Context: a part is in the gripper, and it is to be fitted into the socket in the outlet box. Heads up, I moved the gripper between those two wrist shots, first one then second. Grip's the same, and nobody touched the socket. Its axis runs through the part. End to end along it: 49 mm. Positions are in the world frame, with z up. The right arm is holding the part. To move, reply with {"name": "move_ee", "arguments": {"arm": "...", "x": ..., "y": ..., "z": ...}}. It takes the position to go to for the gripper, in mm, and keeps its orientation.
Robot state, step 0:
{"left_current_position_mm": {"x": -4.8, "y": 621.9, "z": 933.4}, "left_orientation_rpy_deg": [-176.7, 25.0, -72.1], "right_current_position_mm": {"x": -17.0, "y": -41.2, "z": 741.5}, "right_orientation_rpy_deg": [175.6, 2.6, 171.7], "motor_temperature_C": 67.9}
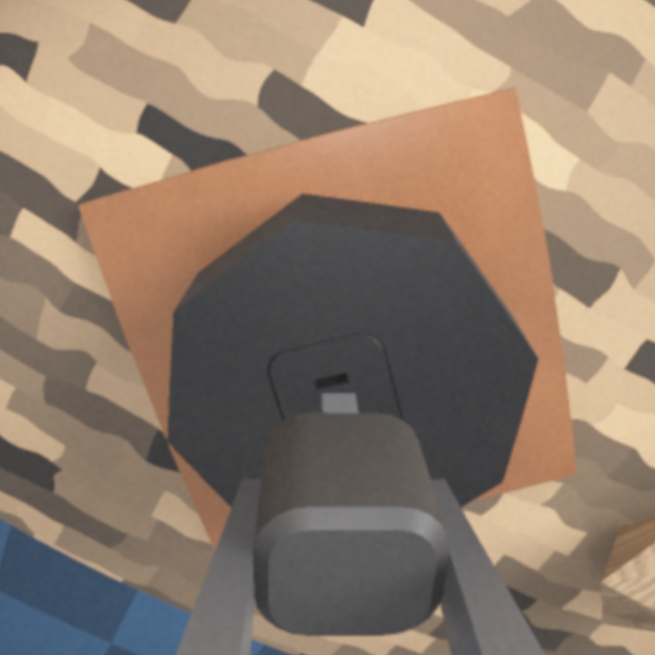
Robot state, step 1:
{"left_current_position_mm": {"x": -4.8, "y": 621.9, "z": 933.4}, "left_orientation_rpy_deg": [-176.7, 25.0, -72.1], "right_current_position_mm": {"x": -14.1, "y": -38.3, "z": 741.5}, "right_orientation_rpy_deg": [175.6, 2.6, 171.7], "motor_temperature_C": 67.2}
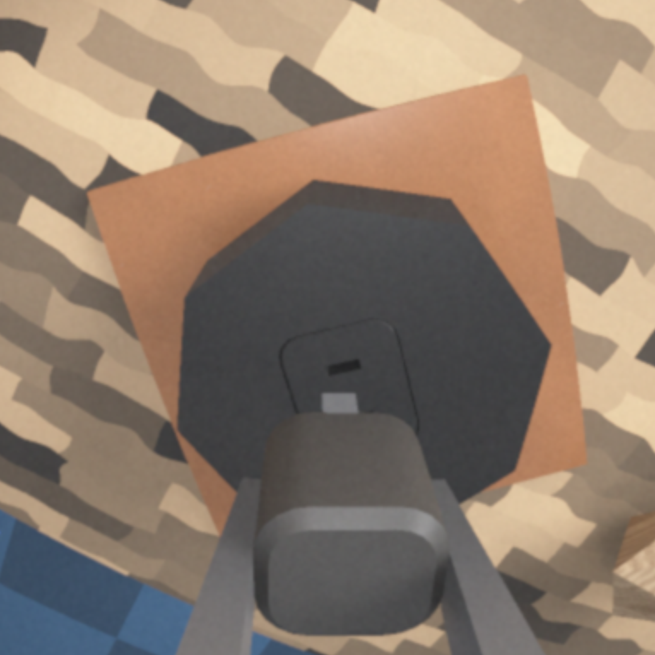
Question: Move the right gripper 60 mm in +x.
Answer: {"name": "move_ee", "arguments": {"arm": "right", "x": 45.9, "y": -38.3, "z": 741.5}}
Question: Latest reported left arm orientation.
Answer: [-176.7, 25.0, -72.1]
